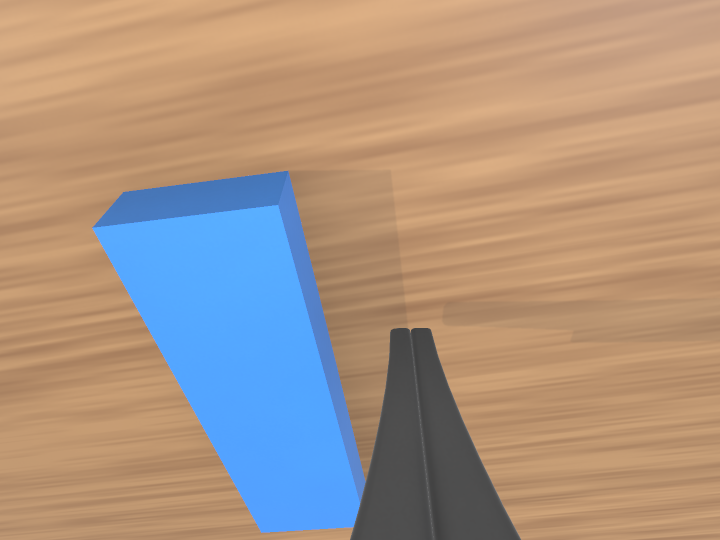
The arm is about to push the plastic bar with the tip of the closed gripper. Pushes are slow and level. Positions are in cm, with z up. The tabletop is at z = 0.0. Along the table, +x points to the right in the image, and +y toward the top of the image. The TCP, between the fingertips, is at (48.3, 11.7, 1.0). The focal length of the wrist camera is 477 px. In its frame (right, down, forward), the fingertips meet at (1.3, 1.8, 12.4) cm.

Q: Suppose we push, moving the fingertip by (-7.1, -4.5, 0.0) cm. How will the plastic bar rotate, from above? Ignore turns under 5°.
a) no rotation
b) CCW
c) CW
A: b

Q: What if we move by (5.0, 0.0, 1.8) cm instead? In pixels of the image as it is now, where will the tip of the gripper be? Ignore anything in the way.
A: (632, 395)

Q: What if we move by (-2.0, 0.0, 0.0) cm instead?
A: (335, 337)

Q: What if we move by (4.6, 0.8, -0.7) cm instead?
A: (583, 297)
